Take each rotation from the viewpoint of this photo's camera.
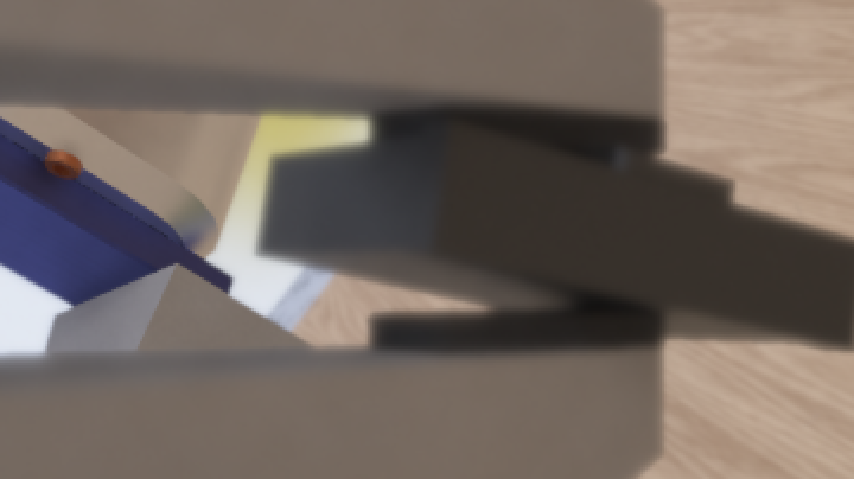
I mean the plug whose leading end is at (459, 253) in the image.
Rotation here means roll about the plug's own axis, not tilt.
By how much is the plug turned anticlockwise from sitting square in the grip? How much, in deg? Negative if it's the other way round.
-11
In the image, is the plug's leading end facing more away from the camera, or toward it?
Away
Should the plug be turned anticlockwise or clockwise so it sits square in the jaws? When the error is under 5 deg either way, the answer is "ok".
Anticlockwise
